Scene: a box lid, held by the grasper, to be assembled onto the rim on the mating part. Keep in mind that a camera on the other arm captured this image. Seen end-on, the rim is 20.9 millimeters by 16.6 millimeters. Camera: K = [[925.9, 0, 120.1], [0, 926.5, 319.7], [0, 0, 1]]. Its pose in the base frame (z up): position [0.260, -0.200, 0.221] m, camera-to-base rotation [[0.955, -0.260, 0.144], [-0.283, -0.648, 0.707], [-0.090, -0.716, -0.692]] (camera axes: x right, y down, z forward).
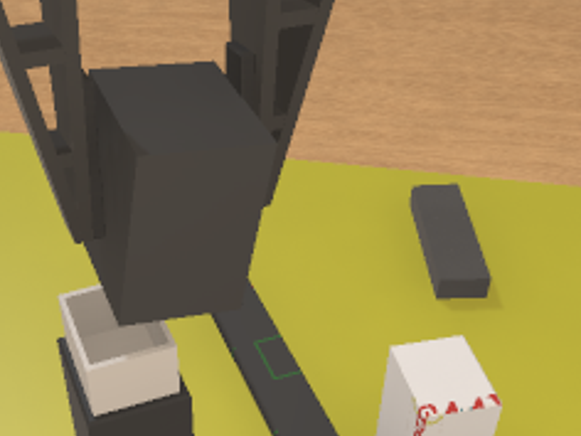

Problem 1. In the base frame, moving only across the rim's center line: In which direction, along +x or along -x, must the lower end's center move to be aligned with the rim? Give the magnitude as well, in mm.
-x, 8.5 mm
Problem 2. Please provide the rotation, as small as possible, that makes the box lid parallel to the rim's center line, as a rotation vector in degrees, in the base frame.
[-1, -10, 0]
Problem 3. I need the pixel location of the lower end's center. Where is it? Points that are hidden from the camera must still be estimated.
[156, 270]
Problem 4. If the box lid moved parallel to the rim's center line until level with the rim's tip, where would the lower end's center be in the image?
[159, 308]
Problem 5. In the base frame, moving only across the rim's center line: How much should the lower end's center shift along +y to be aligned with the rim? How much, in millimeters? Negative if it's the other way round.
0.1
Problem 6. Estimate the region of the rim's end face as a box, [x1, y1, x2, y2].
[57, 273, 177, 371]
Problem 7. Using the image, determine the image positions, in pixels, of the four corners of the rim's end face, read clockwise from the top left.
[57, 295], [141, 273], [177, 346], [86, 371]
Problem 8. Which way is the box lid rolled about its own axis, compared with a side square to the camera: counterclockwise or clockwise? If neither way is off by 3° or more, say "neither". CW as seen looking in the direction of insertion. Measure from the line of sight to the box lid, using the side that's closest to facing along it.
Counterclockwise
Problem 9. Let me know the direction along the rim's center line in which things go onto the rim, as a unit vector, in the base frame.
[0.00, 0.00, -1.00]
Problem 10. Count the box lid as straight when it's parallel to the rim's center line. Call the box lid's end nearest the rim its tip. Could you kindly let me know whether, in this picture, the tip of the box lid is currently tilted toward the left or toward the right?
The tip is tilted toward the left.
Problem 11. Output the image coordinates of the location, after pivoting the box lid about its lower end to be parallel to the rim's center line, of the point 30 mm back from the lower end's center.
[144, 124]
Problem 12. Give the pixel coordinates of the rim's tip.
[115, 319]
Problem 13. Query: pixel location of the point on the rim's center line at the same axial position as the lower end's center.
[110, 282]
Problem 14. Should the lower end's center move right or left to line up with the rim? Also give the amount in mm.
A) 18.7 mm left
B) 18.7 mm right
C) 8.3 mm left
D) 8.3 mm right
C
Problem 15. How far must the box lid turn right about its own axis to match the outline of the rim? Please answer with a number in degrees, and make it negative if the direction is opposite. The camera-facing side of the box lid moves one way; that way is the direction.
0
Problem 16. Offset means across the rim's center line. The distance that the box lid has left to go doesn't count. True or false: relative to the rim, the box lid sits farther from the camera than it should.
True
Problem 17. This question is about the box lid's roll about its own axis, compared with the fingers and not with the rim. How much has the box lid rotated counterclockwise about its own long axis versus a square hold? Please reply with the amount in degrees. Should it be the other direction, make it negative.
0
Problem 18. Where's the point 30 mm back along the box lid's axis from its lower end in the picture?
[176, 120]
